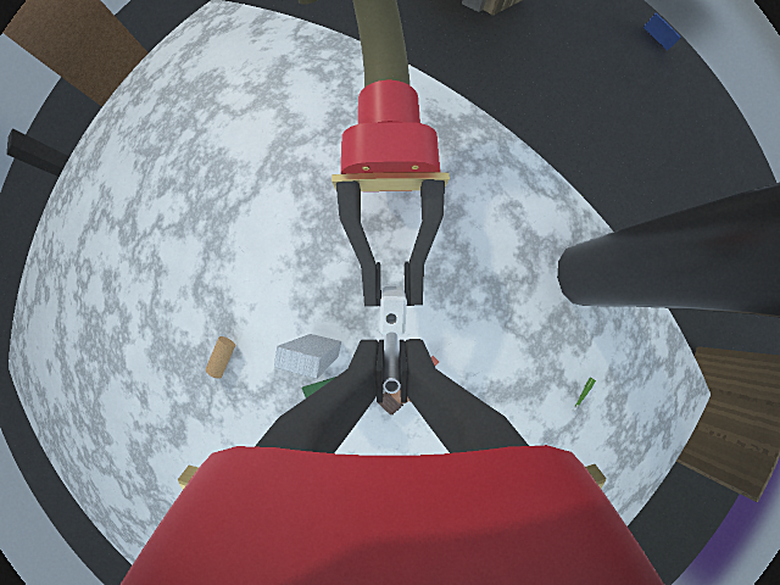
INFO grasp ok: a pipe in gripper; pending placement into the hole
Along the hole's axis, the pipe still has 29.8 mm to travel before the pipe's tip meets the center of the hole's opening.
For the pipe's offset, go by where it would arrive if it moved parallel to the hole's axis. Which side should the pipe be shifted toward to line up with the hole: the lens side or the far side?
the lens side
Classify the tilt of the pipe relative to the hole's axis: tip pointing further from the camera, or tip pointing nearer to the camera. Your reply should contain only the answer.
nearer
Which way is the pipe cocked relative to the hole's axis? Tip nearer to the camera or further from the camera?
nearer
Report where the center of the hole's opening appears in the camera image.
[391, 319]
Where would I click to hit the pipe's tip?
[391, 337]
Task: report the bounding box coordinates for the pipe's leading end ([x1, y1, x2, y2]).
[385, 331, 398, 343]
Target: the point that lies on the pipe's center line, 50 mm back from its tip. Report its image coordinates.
[391, 383]
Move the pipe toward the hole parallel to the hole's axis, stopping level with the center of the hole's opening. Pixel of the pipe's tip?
[391, 322]
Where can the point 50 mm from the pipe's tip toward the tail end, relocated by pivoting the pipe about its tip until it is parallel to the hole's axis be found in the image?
[391, 379]
